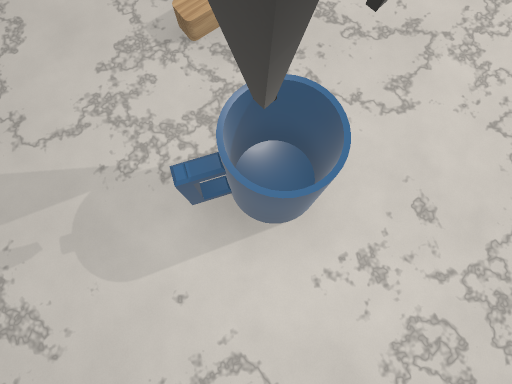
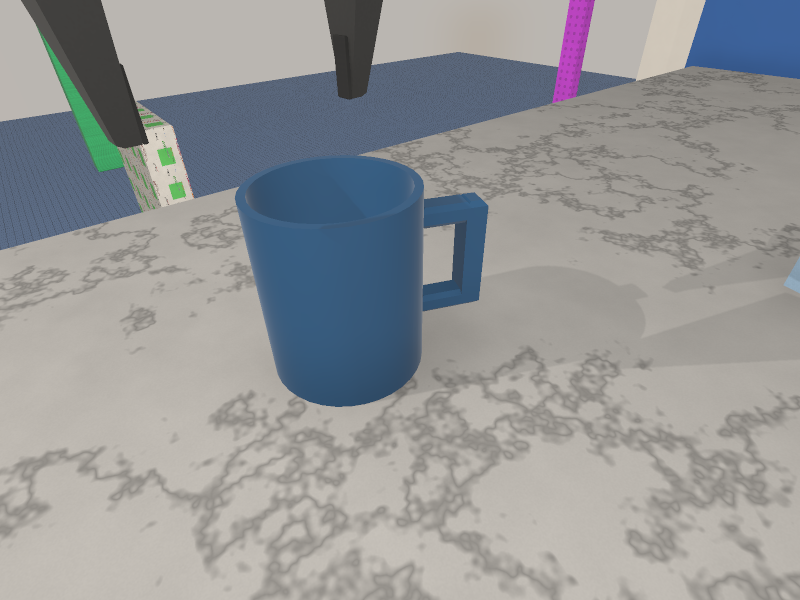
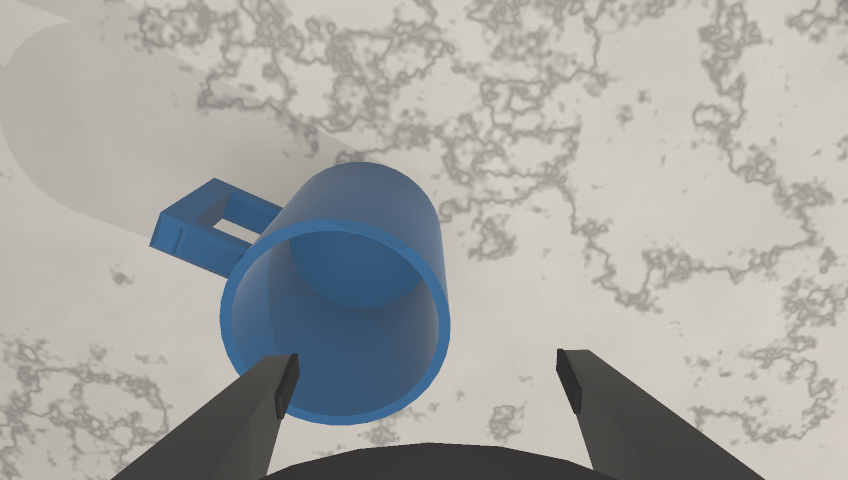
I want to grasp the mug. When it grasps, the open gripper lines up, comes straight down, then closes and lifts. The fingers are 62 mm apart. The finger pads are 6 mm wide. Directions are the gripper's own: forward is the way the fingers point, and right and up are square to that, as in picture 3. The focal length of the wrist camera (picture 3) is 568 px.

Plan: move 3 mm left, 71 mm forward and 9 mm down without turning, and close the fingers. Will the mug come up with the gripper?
Yes

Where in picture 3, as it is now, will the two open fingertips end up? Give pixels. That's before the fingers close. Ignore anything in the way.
[332, 282] and [503, 279]

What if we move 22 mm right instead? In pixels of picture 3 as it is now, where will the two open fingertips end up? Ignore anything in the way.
[389, 362] and [646, 357]

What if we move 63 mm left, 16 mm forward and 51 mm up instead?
[29, 144] and [290, 139]

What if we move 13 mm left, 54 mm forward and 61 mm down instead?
[309, 431] and [478, 428]

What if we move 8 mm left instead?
[265, 364] and [522, 359]
